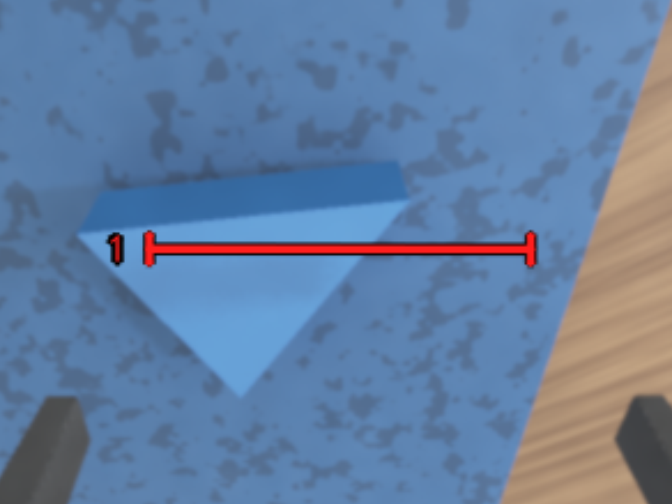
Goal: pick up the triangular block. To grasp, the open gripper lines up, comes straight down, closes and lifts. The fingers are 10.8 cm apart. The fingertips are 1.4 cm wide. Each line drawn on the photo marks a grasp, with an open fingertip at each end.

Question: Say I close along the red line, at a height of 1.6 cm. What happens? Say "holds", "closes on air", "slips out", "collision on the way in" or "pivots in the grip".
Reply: collision on the way in
